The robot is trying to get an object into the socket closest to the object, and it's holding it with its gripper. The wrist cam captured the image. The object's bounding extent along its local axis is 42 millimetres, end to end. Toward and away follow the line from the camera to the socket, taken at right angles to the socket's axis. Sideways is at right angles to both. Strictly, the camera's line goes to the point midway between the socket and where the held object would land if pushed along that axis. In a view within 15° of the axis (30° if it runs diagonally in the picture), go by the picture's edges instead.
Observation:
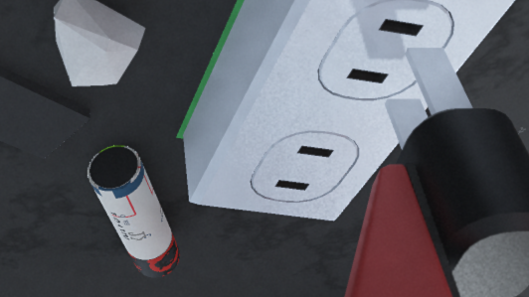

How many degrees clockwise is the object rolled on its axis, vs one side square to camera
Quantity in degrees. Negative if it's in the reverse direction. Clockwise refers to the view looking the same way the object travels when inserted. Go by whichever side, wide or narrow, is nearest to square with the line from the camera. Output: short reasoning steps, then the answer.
Across its tip, its midline runs from (395, 75) to (429, 75)
Square to the camera, that would run from (394, 82) to (429, 69)
So it's rolled about 32° clockwise
Final answer: +32

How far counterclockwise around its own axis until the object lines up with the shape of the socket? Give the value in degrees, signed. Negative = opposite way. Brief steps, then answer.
Across its tip, its midline runs from (395, 75) to (429, 75)
Matched to the socket, that would run from (396, 73) to (427, 78)
So it's rolled about 12° counterclockwise
Final answer: -12

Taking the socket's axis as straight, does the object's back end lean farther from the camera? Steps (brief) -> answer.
If it were straight, the object would be seen about 50° from end-on
It's seen about 47° from end-on
Its back end leans 50 - 47 = 3° closer to the camera, so its tip points farther from the camera
Final answer: no

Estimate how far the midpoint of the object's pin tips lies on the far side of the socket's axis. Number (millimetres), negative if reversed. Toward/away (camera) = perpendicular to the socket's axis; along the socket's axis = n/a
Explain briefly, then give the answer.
Tip at (412, 75), socket at (383, 52)
Gap along the axis ≈ 4.8 mm
Pushed straight in, it lands at (405, 57)
Its miss has a component of 11.7 px farther from the camera
Scale that way ≈ 3.58 px/mm
Offset = 11.7 / 3.58 = 3.3 mm
Final answer: +3.3

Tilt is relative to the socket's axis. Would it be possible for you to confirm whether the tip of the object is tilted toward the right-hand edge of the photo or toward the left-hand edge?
It is tilted toward the left-hand edge.

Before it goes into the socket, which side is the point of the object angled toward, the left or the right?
It's angled toward the left.

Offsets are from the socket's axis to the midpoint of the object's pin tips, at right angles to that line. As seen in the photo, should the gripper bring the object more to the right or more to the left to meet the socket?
It should bring it more to the left.

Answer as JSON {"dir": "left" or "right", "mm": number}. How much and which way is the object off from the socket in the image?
{"dir": "right", "mm": 3.2}
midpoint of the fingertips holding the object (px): (460, 172)
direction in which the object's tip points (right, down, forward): [0.00, -0.74, 0.68]
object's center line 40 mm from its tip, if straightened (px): (484, 267)
